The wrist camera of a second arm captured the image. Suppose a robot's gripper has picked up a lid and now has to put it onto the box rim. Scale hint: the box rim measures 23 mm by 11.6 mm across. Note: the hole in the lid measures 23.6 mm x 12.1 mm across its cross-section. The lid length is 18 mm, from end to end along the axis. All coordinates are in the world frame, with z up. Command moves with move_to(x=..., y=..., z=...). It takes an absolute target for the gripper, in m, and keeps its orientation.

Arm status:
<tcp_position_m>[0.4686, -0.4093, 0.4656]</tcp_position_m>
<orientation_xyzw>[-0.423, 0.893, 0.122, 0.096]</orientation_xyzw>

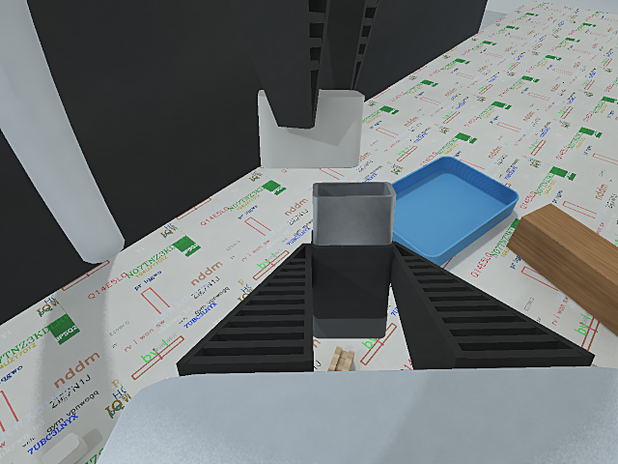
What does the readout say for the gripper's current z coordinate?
0.4656 m
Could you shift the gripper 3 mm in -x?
move_to(x=0.4656, y=-0.4093, z=0.4656)
